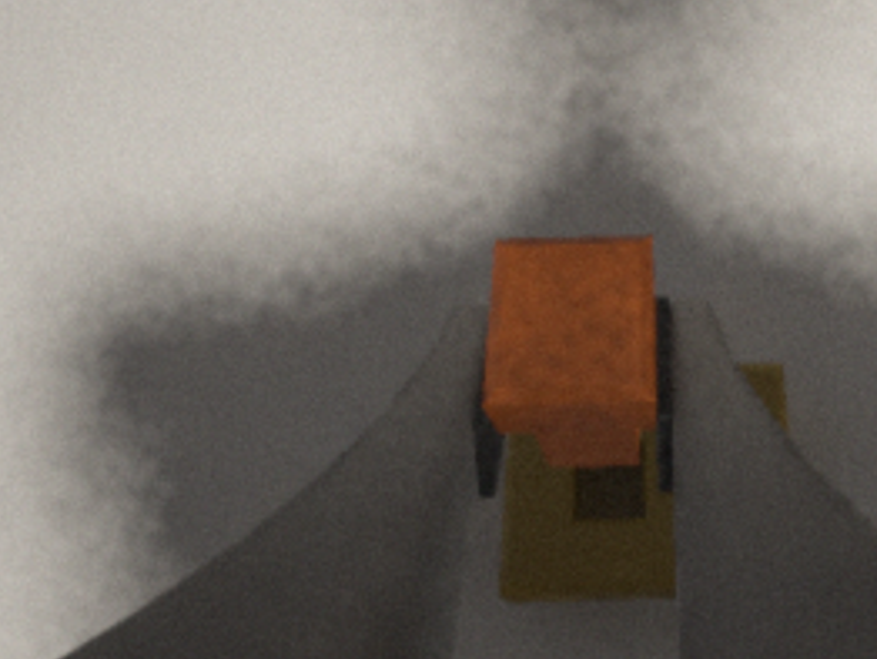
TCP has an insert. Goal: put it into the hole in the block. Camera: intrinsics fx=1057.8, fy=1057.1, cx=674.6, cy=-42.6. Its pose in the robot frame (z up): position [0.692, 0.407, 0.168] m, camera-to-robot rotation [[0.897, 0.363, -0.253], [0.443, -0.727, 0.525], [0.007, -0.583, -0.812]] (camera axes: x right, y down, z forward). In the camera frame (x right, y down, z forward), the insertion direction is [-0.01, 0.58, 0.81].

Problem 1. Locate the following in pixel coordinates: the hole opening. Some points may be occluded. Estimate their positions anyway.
[609, 480]
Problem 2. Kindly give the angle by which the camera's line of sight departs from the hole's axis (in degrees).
10°
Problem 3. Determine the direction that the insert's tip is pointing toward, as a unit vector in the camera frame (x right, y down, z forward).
[-0.01, 0.58, 0.81]
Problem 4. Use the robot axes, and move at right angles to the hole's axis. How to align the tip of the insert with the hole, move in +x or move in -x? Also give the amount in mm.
-x, 0.5 mm
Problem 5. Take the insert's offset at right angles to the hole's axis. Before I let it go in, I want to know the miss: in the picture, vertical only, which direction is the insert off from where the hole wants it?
Down
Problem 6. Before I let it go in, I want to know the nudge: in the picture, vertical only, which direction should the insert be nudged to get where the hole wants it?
Up
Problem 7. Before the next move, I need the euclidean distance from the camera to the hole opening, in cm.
15.7 cm
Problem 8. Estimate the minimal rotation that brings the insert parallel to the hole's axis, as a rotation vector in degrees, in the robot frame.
[0, 0, 0]
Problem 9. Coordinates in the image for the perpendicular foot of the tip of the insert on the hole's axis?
[593, 412]
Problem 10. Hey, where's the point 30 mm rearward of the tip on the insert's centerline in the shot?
[576, 334]
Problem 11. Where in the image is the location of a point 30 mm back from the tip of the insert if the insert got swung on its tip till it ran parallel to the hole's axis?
[576, 334]
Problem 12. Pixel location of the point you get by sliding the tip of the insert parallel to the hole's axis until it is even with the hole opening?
[611, 485]
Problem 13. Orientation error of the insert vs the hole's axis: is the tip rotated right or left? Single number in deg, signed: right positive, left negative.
0
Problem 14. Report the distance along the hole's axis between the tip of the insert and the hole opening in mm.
Hard to tell from nearly end-on: roughly 33 to 49 mm. A look from the side would settle it.
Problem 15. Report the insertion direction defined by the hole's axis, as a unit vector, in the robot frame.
[0.00, 0.00, -1.00]
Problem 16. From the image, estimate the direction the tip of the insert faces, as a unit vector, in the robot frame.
[0.00, 0.00, -1.00]
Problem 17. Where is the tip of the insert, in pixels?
[596, 419]
